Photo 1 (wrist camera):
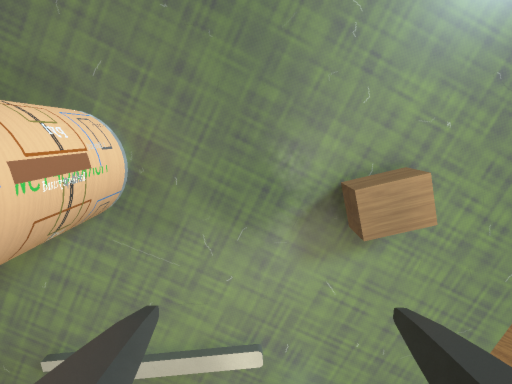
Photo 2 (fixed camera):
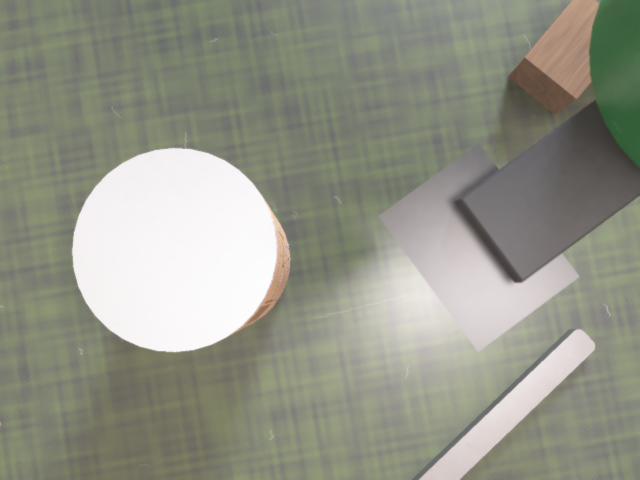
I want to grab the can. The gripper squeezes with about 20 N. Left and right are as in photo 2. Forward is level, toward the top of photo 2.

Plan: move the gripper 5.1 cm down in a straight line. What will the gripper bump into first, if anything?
Nothing
